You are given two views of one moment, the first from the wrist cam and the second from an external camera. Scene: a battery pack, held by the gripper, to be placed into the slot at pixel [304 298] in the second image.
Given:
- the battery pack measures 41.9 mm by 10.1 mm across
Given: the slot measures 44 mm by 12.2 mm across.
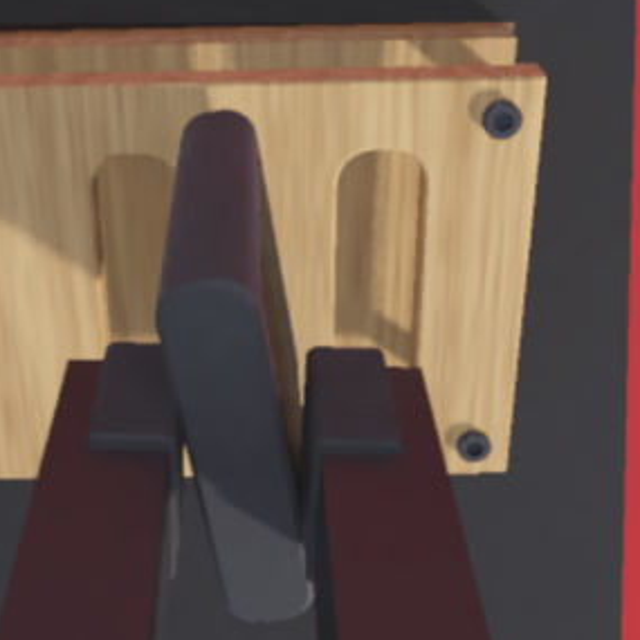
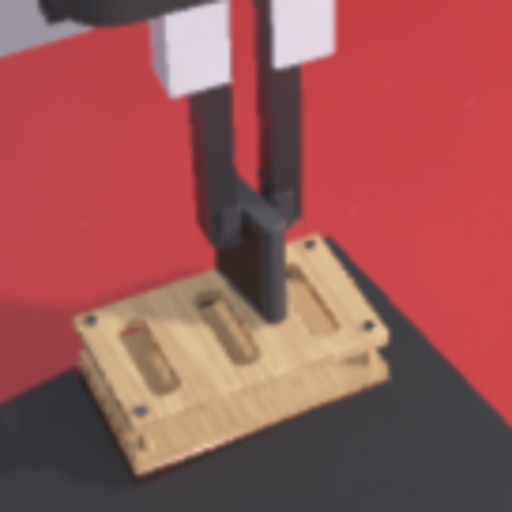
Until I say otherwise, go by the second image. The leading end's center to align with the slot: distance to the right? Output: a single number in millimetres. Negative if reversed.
21
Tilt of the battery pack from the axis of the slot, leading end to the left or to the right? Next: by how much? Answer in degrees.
0°
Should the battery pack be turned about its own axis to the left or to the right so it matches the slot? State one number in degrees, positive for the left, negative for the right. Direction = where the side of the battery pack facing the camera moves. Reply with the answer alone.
9
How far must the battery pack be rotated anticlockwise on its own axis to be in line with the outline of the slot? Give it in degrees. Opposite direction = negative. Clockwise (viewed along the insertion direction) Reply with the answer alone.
-9
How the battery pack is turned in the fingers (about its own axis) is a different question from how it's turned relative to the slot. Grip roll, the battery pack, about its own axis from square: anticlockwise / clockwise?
anticlockwise
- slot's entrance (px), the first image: [376, 296]
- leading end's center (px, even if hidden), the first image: [242, 253]
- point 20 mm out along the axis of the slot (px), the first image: [391, 364]
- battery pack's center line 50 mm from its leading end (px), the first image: [239, 458]
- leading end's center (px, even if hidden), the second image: [250, 293]
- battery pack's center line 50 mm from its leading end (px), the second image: [246, 200]
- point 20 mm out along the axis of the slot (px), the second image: [303, 262]
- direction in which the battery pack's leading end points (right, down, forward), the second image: [-0.01, 0.70, 0.72]
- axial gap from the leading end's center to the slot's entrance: 4 mm
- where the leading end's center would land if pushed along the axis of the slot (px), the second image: [251, 300]
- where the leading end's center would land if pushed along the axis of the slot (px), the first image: [242, 242]
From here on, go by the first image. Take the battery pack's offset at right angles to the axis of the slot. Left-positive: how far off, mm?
18 mm
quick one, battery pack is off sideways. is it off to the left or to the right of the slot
to the left
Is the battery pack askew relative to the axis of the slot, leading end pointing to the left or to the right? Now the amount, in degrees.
0°
